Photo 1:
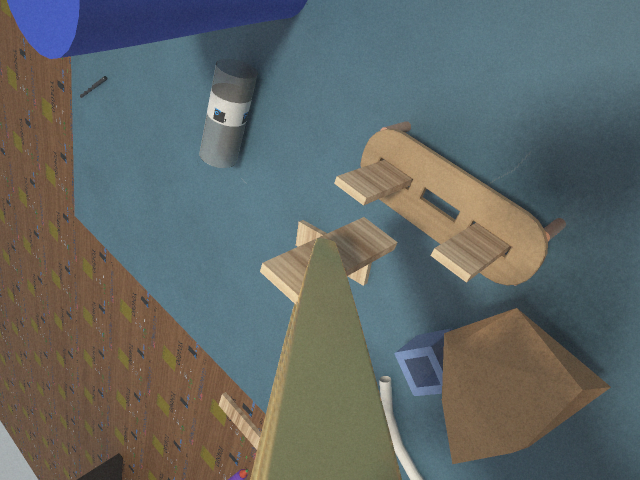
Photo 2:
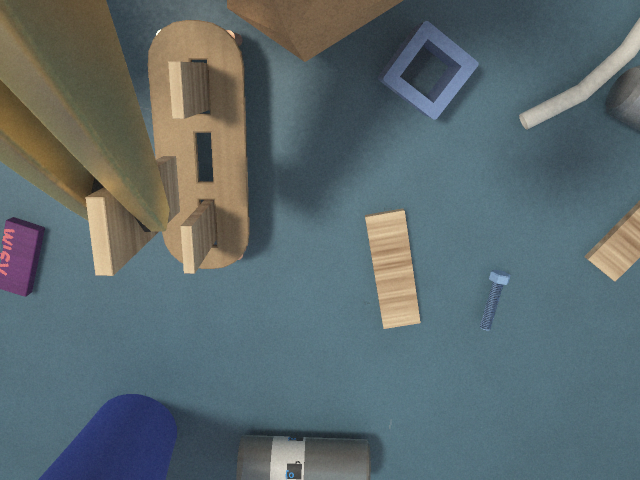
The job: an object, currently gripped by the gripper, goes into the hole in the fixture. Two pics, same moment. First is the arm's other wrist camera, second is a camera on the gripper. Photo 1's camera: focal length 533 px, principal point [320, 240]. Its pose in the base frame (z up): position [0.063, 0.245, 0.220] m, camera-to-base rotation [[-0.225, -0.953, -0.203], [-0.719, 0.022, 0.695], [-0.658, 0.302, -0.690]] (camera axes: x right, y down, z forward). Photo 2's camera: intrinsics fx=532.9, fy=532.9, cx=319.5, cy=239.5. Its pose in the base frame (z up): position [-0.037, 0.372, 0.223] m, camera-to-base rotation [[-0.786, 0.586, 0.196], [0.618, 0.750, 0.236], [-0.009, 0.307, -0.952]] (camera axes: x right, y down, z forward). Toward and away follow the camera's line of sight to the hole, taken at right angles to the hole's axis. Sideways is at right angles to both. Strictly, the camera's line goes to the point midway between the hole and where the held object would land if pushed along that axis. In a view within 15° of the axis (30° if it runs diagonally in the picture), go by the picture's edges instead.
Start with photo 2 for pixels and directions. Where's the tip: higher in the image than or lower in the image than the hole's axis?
lower

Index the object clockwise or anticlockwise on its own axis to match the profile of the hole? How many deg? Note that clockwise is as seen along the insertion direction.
0°

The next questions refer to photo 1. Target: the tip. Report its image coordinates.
[379, 233]

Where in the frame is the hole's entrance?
[438, 205]

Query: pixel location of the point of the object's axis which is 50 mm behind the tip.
[287, 279]

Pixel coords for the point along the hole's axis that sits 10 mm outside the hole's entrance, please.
[426, 211]

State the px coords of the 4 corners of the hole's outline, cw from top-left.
[424, 187], [459, 211], [453, 222], [418, 198]

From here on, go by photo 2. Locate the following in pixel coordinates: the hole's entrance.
[204, 158]

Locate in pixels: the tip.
[172, 183]

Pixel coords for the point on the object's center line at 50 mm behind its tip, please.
[106, 232]

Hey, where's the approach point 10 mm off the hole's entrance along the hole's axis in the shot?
[198, 162]

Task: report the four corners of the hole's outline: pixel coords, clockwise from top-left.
[194, 132], [210, 132], [213, 183], [197, 182]

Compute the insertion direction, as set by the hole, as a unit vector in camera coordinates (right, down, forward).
[0.01, -0.31, 0.95]

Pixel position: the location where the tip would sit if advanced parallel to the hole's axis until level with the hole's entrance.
[203, 160]

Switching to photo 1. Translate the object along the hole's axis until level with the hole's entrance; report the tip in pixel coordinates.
[437, 203]

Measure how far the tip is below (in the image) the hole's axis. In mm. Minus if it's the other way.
-0.8

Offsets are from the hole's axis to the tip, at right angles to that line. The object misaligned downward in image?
No
